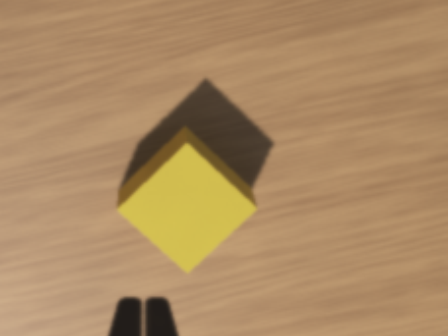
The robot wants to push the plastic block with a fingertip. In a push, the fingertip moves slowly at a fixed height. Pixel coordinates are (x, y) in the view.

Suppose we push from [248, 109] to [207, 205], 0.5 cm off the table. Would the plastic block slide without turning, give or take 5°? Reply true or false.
false

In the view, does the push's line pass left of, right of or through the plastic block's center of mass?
Right of it

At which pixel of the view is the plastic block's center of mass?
[186, 199]

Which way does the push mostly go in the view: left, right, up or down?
down
